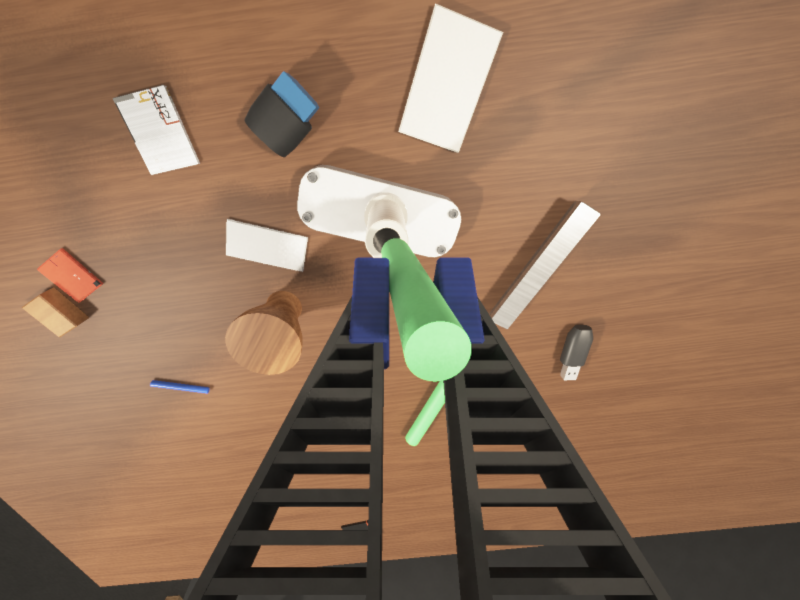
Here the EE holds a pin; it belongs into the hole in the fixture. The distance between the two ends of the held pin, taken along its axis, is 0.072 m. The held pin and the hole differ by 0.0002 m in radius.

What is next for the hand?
Swing the pin's tail end 3.6 degrees to the left and 7.3 degrees further from the camera, pivoting on its tip. Shift the pin 3.0 mm to the left and 0.6 mm nearer to the camera. Then slide it straight in.
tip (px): (395, 253)
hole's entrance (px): (386, 241)
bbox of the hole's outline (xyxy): [372, 227, 400, 254]
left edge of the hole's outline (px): (372, 242)
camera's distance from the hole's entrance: 13.1 cm
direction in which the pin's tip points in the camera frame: [-0.07, -0.36, 0.93]
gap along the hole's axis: 12.1 mm
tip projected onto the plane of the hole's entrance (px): (394, 242)
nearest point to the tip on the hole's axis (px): (387, 252)
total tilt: 8.1 degrees
